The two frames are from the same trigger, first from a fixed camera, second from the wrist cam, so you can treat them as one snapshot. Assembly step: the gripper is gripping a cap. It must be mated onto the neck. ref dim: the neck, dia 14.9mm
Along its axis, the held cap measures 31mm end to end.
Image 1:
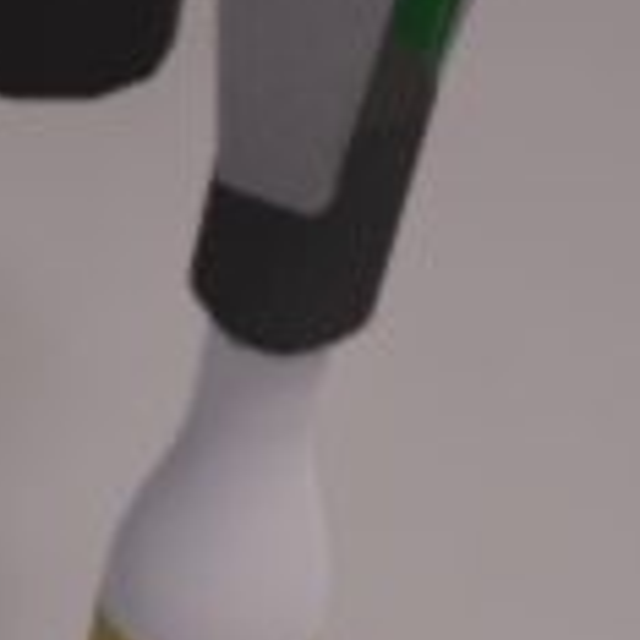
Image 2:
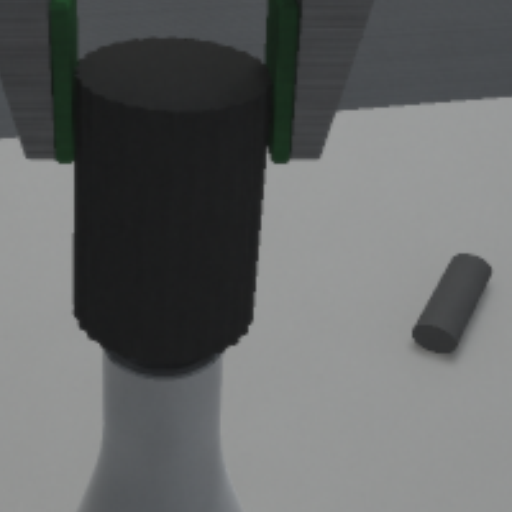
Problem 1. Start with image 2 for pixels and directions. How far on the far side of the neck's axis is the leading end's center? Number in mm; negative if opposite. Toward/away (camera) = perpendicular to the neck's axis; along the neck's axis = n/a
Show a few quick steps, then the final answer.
Image 2: leading end at (163, 307), neck at (162, 337)
Image 1: leading end at (281, 289), neck at (272, 318)
Let g be the gap along the axis, d the offset away from image 2's camera, and s the offset to the right in image 2
s ≈ 0.0 mm
In image 2 it looks 3.6 mm out along the axis: 0.79 g + 0.61 d = 3.6
In image 1 it looks 0.2 mm across the axis (right is positive): 0.94 d - 0.33 s = 0.2
Solving: g = 4.4 mm, d = 0.2 mm
Answer: 0.2
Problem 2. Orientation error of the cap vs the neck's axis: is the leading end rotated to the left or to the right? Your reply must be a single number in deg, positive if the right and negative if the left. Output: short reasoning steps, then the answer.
Leading end at (163, 307)
30 mm back along its center line: (173, 78)
If it were straight, that would be at (166, 81)
The difference has a component of 7.0 px to the right
At about 9.09 px/mm, that's 7.0 / 9.09 = 0.8 mm
Its rear end leans asin(0.8 / 30) = 2° that way, so its leading end points to the left
Answer: -2
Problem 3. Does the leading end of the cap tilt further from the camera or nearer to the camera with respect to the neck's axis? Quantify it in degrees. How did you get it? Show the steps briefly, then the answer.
If it were straight, the cap would be seen about 54° from end-on
It's seen about 56° from end-on
Its rear end leans 56 - 54 = 2° further from the camera, so its leading end points nearer to the camera
Answer: nearer, 2 degrees
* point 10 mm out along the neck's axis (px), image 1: (288, 249)
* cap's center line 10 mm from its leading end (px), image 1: (298, 221)
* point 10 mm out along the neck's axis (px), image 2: (163, 269)
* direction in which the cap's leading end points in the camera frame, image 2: [-0.04, 0.92, 0.38]
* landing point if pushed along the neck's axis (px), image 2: (162, 336)
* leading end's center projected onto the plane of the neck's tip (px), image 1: (274, 319)
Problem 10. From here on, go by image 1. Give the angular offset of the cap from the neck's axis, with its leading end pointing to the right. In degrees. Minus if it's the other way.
-1
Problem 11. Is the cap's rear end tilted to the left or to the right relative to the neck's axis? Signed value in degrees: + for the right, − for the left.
1
